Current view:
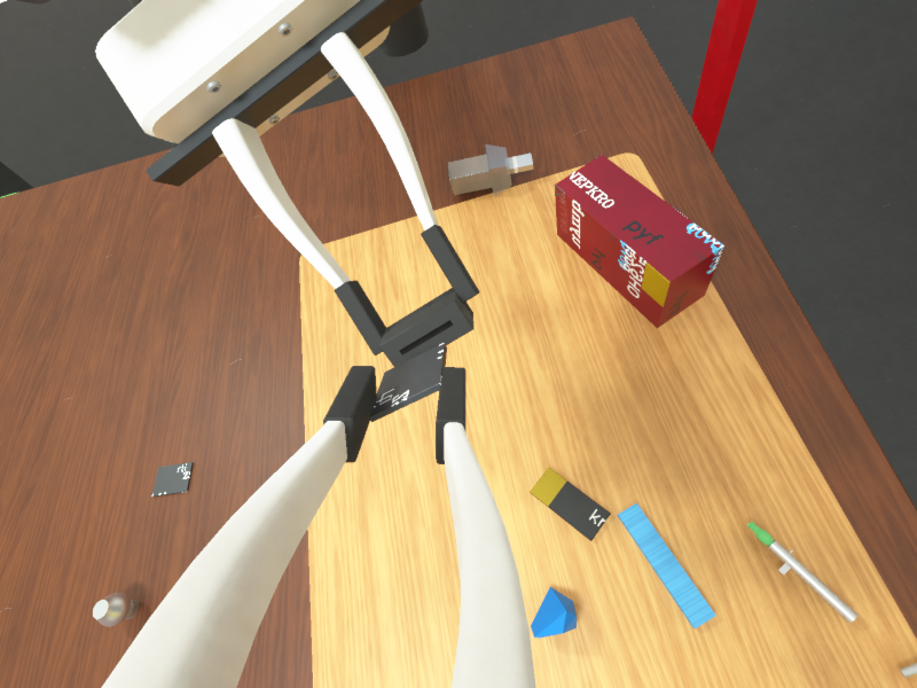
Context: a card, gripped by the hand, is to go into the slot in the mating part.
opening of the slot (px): (425, 337)
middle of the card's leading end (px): (415, 359)
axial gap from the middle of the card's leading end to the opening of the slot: 24.8 mm
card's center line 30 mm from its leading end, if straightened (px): (406, 400)
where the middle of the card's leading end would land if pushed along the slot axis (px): (421, 335)

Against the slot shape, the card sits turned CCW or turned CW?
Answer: CW

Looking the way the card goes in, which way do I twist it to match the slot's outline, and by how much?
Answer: Counterclockwise, 4°

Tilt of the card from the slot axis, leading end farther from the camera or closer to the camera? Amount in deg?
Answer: 0°

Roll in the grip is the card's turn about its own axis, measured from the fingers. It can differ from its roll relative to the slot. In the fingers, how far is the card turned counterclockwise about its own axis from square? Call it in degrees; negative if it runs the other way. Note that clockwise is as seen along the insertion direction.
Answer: 29

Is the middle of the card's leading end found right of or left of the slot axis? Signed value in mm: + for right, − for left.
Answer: -2.0
